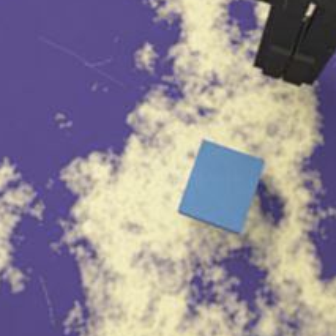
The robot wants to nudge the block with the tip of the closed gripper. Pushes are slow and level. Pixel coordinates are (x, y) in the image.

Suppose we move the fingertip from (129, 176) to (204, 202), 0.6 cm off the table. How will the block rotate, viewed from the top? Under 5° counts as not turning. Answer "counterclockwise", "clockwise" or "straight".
counterclockwise
